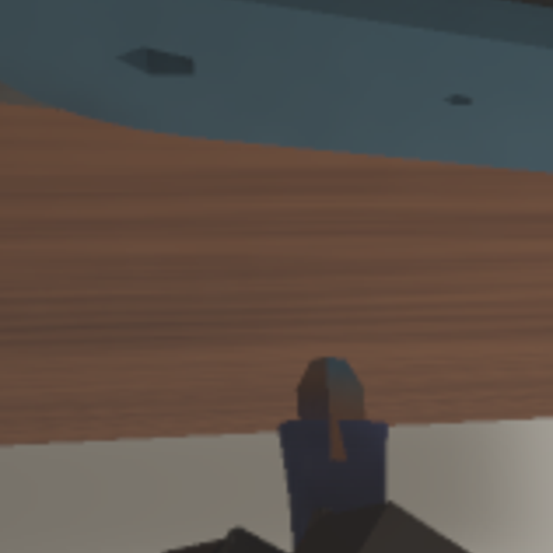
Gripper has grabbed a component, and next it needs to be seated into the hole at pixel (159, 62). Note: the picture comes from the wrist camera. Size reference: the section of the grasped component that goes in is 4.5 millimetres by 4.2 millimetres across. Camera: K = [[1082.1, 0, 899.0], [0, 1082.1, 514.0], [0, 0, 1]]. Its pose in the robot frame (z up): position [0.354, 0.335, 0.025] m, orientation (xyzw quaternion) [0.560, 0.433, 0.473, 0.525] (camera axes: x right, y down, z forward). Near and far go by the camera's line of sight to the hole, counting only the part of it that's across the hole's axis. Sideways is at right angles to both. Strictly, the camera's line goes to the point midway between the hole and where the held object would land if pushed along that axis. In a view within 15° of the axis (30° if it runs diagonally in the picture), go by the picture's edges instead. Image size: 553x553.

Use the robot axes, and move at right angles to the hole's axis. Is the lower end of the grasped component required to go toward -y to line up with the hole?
Yes

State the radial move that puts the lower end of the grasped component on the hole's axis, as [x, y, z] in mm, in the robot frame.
[-4.6, -8.5, 0.0]

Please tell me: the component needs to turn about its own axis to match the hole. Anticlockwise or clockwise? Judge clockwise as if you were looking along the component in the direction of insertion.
Anticlockwise

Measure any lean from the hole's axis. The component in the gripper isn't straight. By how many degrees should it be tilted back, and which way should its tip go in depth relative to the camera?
7°, tip toward the camera

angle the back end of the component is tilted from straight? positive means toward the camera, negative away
+7°

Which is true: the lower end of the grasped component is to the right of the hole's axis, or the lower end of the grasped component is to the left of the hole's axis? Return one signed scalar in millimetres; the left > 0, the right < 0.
-9.5

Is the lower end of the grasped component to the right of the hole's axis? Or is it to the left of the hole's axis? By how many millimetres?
9.5 mm right

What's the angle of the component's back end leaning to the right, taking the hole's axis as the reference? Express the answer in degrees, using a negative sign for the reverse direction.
-1

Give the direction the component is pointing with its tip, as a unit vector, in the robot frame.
[0.10, -0.07, -0.99]
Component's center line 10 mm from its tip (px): (338, 490)
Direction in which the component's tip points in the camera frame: [-0.13, -0.99, 0.11]
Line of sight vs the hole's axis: 68°
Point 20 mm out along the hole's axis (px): (179, 334)
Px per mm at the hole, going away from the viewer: 5.6
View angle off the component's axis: 74°

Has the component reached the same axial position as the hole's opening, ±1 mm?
No
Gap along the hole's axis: 22.2 mm
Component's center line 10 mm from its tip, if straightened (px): (338, 492)
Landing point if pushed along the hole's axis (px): (307, 70)
